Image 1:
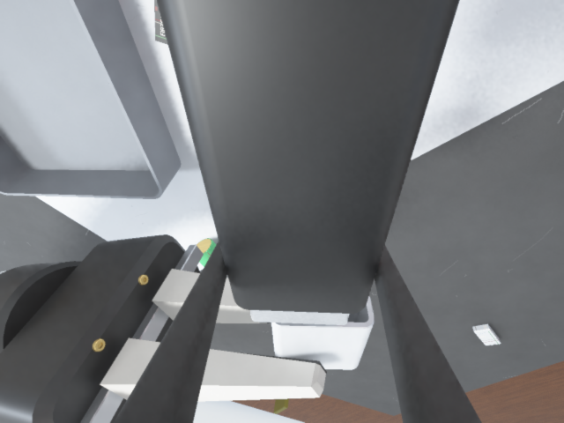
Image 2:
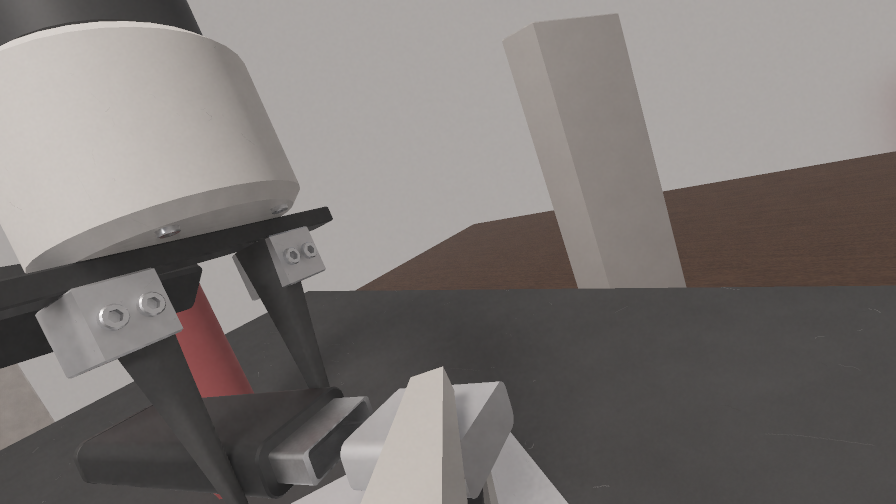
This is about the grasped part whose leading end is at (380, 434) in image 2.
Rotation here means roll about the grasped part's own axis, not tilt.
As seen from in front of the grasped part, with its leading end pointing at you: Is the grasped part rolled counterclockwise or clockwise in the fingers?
counterclockwise
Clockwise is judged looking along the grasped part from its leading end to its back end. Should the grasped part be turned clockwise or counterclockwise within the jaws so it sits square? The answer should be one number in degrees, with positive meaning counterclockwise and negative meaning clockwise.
-13
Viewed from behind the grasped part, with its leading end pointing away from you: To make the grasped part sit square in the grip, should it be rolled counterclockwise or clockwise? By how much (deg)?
13° counterclockwise
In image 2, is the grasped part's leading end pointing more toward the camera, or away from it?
away
